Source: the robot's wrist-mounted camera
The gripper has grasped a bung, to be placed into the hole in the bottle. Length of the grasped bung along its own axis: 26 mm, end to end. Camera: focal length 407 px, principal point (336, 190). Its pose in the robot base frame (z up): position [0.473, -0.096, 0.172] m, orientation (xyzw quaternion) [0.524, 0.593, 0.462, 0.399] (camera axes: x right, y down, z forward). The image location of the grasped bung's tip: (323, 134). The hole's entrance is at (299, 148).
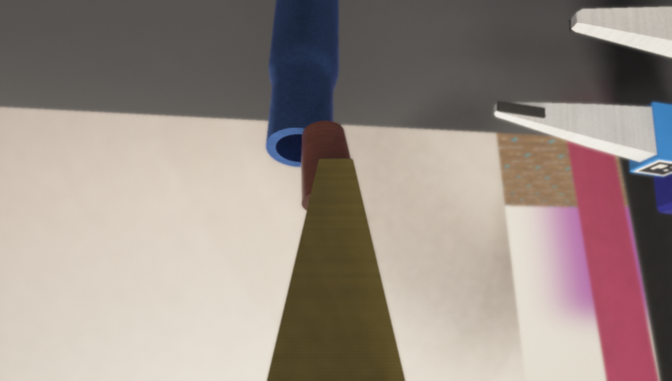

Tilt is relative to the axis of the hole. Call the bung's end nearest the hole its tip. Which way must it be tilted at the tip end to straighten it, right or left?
right

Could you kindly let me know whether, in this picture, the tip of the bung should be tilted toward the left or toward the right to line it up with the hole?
The tip should be tilted toward the right.

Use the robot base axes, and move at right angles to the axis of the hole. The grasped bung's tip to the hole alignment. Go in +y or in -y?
-y

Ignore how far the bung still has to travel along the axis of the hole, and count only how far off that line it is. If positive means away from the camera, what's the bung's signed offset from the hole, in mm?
-10.2 mm

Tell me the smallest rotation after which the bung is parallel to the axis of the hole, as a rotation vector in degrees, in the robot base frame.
[5, -1, 1]

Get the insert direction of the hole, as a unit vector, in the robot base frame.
[0.26, 0.05, -0.96]

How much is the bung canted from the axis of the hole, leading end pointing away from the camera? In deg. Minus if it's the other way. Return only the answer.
-1
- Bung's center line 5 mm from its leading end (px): (324, 146)
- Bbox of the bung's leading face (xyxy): [302, 120, 344, 146]
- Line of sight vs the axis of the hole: 54°

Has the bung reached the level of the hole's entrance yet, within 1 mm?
Yes
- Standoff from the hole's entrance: 0.9 mm
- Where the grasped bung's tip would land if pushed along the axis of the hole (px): (323, 132)
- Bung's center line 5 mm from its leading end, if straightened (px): (323, 146)
